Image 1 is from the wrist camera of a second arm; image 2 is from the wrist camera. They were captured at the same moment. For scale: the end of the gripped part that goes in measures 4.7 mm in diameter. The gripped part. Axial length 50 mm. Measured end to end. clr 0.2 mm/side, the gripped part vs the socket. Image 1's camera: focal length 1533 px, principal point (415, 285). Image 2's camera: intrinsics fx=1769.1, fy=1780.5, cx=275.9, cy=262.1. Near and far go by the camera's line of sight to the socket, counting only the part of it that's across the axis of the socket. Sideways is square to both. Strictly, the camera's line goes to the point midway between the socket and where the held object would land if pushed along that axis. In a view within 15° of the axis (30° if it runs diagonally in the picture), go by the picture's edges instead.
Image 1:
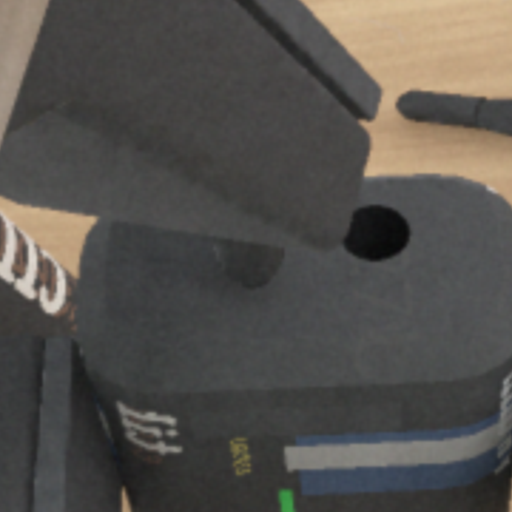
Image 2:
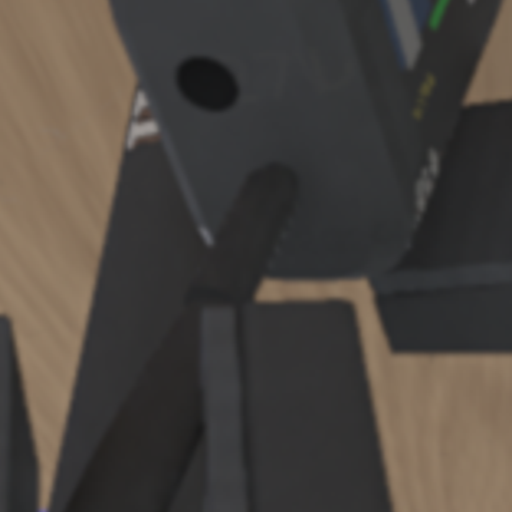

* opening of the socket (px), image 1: (375, 232)
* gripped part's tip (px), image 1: (254, 273)
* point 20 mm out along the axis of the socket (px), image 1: (370, 37)
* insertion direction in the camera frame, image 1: [-0.01, 0.58, 0.82]
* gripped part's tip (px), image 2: (280, 175)
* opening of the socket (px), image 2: (207, 84)
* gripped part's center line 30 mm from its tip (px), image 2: (133, 474)
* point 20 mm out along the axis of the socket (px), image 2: (107, 258)
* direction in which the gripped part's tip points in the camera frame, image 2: [0.32, -0.68, 0.65]
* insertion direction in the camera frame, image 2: [0.31, -0.65, 0.69]
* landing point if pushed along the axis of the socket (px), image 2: (281, 173)
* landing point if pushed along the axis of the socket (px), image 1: (254, 274)
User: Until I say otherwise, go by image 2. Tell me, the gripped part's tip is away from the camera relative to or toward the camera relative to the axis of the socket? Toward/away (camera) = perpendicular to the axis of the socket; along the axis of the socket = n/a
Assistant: away
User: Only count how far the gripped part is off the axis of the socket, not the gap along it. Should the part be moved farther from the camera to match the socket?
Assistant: No
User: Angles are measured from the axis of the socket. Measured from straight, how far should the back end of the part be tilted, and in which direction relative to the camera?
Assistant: 3°, toward the camera
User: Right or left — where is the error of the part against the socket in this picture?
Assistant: Right
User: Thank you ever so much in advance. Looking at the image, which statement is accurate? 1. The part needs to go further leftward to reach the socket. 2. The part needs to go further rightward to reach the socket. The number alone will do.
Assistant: 1
